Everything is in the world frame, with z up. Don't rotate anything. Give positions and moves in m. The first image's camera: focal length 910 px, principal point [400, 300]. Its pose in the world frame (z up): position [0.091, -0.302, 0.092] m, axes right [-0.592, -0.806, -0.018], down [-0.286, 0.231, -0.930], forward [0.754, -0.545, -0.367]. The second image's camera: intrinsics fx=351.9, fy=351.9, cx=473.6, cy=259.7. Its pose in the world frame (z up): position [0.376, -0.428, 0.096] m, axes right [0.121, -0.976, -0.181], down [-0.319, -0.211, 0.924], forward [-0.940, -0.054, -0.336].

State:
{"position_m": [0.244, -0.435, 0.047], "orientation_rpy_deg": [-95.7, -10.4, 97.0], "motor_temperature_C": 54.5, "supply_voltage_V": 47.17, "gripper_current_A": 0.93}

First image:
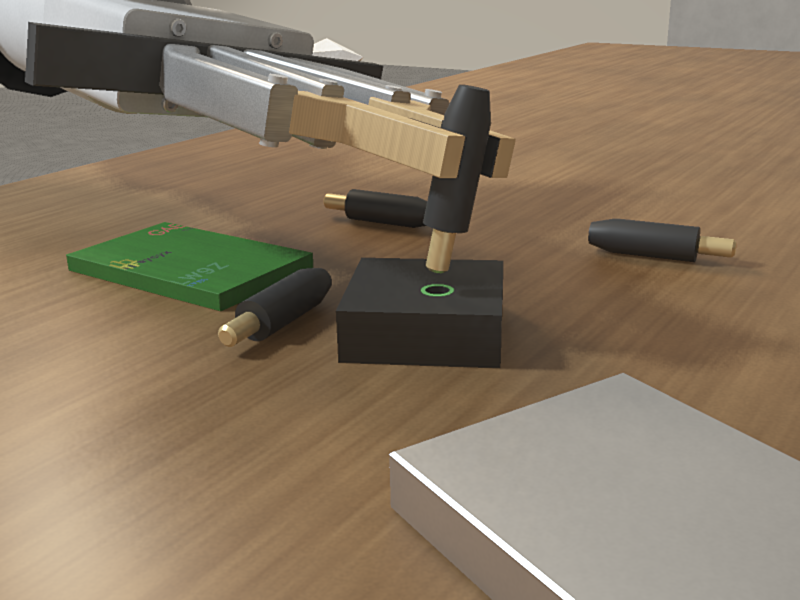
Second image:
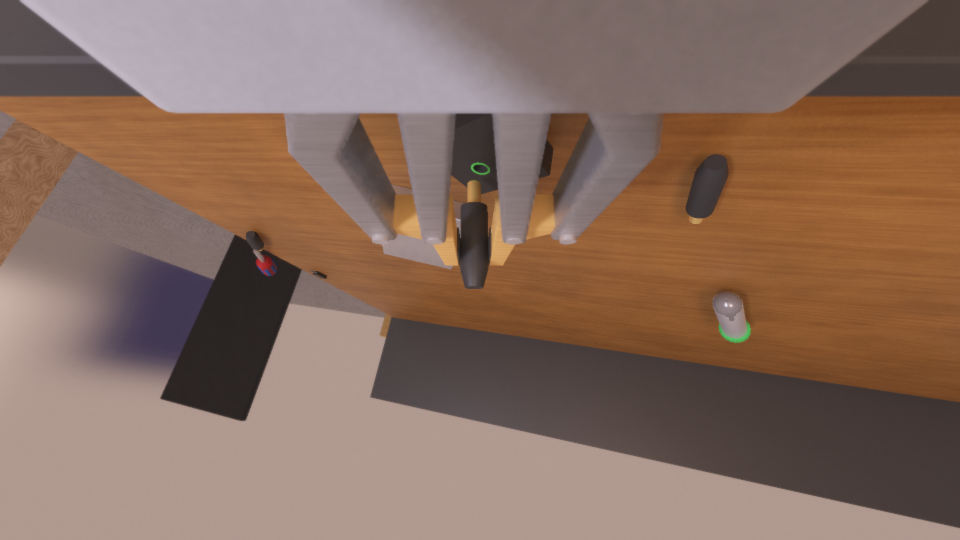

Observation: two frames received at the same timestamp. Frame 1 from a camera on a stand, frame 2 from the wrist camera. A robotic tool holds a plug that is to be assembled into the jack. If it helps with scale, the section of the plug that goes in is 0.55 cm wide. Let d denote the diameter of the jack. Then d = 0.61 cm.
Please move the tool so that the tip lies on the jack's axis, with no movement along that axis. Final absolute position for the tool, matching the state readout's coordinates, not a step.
[0.245, -0.436, 0.047]

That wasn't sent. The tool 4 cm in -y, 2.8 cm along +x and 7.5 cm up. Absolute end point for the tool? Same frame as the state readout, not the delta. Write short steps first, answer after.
Now at [0.244, -0.435, 0.047]
Move by [0.028, -0.040, 0.075]
x: 0.244 + 0.028 = 0.272
y: -0.435 - 0.040 = -0.475
z: 0.047 + 0.075 = 0.122
Answer: [0.272, -0.475, 0.122]

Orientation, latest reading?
[-95.7, -10.4, 97.0]
